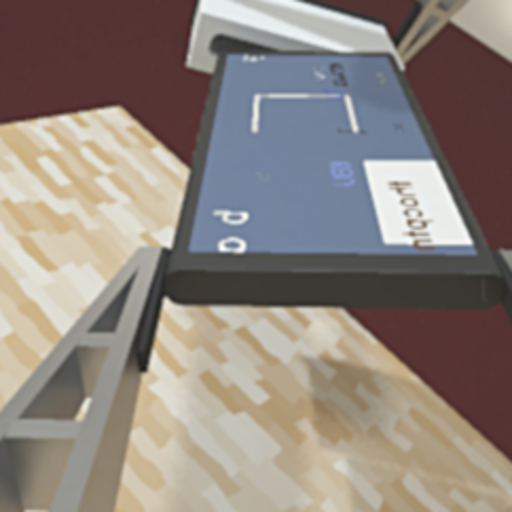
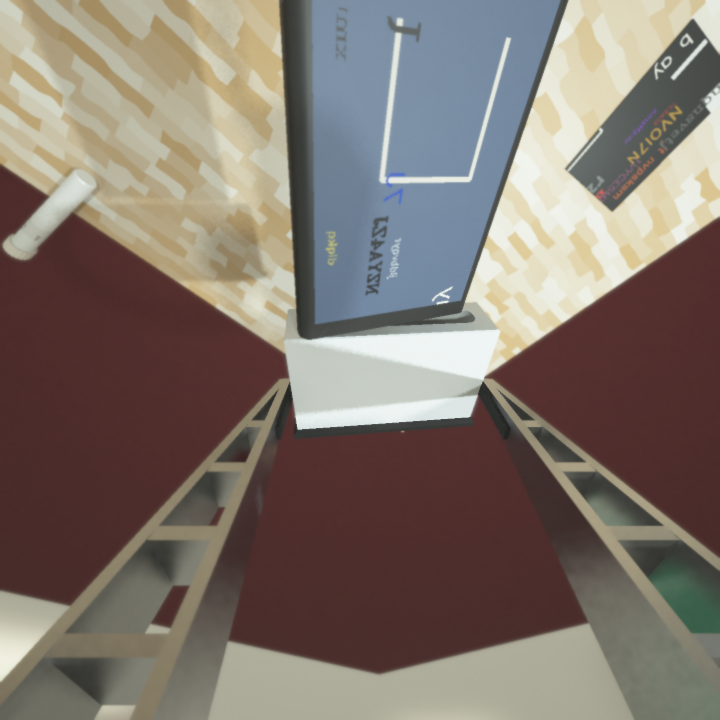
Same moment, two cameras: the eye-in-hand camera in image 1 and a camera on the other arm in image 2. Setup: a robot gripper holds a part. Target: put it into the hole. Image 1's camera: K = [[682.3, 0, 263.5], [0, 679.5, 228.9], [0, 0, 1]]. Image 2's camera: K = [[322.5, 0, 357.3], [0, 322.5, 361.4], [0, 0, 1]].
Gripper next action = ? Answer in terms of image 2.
Tilt the part's rear end 3.8° left, pivoting on its tip. Roll it 16.4° clockwise, as seen from its rear end. Move the part 1.3 mm right and 3.3 mm farther from the camera. Then slide it straight in.
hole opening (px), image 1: (296, 67)
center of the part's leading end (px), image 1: (306, 63)
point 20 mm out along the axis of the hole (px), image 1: (300, 94)
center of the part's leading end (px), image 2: (385, 318)
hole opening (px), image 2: (390, 319)
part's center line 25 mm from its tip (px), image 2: (399, 235)
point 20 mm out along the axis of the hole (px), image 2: (395, 256)
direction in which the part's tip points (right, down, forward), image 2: [-0.08, 0.75, 0.66]
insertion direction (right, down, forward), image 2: [-0.02, 0.78, 0.63]
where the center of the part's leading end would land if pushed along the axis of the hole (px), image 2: (385, 324)
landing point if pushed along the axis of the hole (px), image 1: (305, 60)

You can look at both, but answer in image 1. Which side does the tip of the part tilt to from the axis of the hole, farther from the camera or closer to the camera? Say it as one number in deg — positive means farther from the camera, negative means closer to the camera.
4.0
